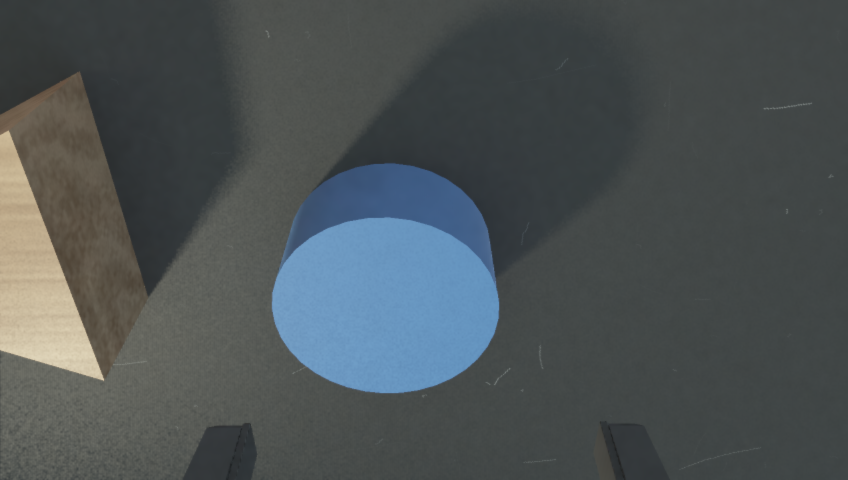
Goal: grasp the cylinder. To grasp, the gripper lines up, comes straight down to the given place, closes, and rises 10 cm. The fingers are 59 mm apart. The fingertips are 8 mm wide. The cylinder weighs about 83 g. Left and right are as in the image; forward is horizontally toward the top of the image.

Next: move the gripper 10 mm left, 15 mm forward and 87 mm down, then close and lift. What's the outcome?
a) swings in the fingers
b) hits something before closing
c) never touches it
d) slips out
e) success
c
